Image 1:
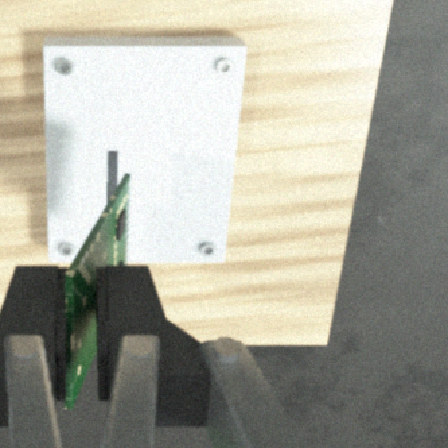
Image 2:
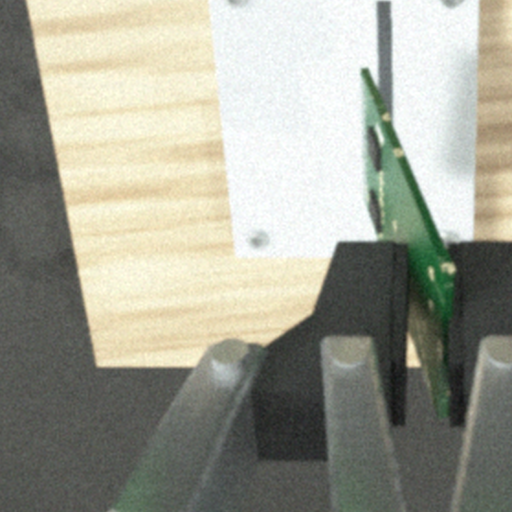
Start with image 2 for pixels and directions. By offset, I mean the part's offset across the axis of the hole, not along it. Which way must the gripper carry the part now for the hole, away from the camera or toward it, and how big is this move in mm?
Toward the camera, 3.8 mm.

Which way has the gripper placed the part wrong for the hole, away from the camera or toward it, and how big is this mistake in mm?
Away from the camera, 3.8 mm.

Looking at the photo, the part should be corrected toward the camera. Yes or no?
Yes

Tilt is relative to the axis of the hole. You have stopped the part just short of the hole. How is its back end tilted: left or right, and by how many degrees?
Right, 17°

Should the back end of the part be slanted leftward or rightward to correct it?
It should be slanted leftward.

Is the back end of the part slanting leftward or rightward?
It slants rightward.

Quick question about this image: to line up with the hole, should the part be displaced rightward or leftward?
It should be displaced rightward.

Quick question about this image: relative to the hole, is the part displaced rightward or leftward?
It's displaced leftward.

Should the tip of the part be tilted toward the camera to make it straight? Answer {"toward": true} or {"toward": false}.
{"toward": false}

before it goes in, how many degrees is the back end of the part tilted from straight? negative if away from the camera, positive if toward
-5°

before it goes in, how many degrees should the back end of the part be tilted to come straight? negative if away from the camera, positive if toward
+5°
